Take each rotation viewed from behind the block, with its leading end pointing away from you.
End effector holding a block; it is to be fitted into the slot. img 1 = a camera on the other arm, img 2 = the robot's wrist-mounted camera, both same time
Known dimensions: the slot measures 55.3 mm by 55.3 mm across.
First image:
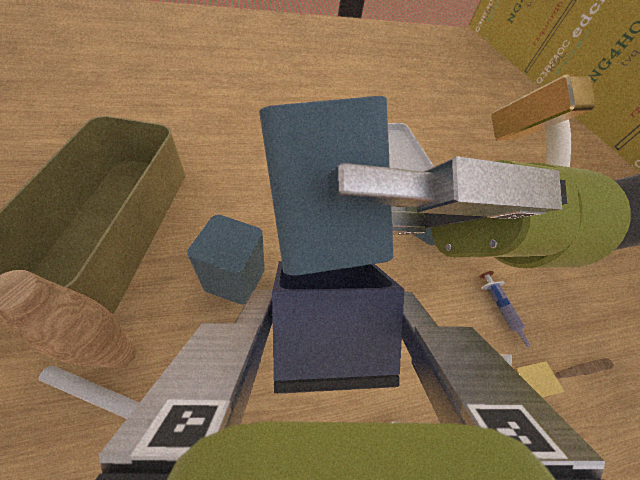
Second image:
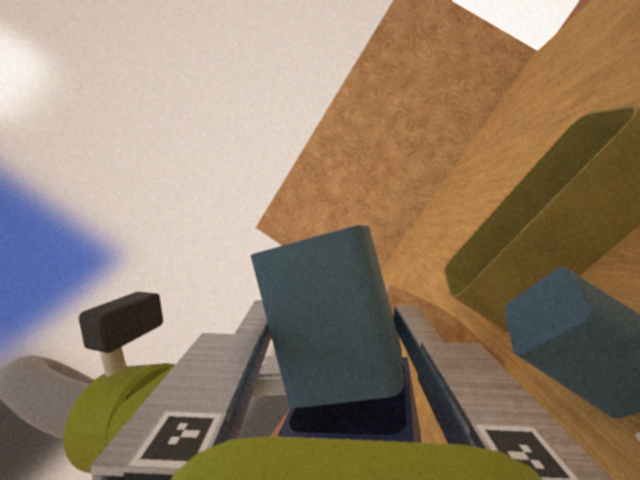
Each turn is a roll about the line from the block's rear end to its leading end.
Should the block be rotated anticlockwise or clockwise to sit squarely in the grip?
anticlockwise
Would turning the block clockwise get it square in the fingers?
no
